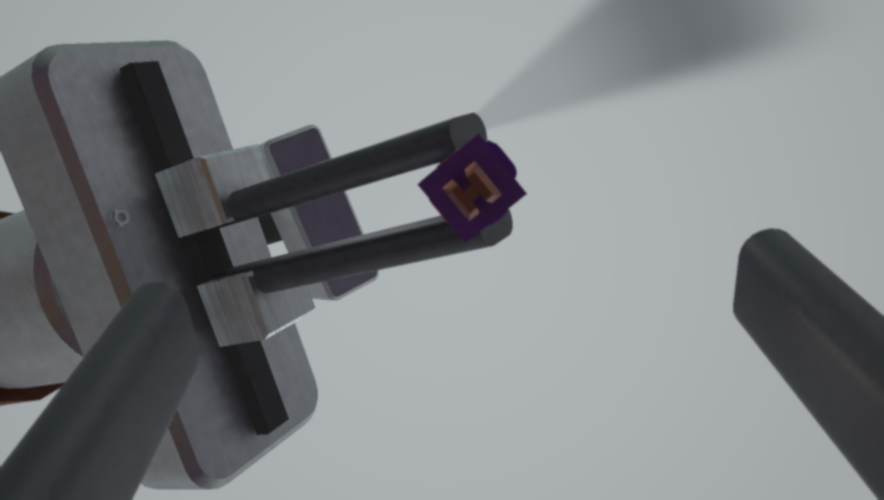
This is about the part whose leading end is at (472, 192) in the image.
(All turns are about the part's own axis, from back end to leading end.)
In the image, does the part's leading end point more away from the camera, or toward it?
toward

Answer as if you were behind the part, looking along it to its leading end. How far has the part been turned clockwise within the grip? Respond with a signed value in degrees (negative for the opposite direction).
22

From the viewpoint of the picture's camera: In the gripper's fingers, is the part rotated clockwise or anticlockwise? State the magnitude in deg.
22° anticlockwise

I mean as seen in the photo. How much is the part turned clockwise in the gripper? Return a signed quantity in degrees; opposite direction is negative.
-22
